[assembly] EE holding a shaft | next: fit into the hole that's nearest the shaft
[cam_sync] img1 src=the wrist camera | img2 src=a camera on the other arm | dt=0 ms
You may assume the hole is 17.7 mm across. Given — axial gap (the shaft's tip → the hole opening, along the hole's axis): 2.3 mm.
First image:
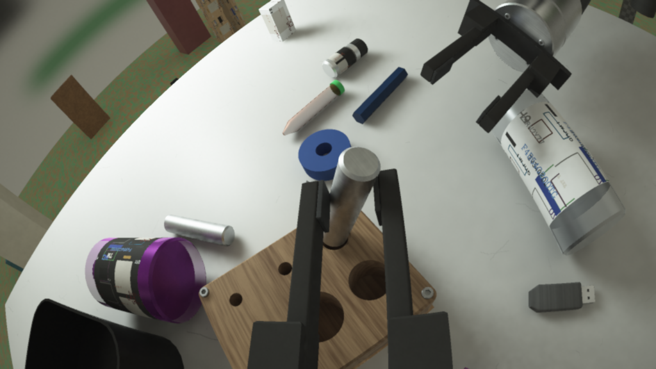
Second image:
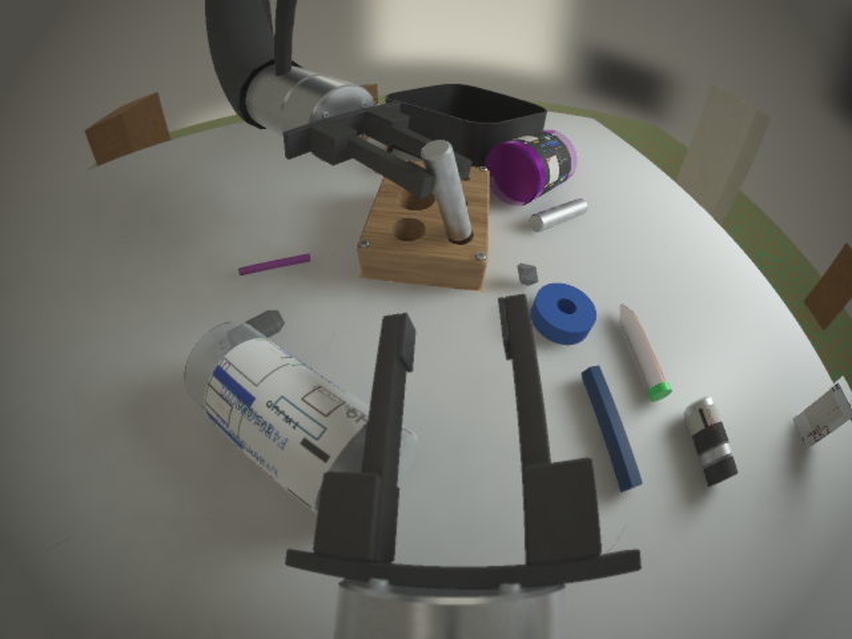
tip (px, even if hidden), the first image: (333, 234)
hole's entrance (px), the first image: (334, 236)
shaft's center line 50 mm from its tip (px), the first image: (348, 194)
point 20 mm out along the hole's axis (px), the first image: (329, 219)
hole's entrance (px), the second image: (459, 234)
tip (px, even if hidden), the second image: (459, 232)
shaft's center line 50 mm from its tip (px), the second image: (445, 181)
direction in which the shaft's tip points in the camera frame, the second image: [0.24, 0.41, 0.88]
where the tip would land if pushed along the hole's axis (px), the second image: (459, 234)
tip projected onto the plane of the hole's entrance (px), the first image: (334, 236)
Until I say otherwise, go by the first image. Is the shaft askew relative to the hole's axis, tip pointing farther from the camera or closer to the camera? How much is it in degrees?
farther, 10°
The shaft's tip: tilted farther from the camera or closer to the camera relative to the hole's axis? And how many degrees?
farther, 10°
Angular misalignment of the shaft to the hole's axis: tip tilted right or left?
left
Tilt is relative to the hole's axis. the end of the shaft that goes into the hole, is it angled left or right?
left
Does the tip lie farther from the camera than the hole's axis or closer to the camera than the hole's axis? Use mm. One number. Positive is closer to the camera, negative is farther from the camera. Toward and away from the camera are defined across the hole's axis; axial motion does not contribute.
-0.1
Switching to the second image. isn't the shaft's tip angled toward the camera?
no
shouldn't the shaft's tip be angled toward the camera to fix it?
yes
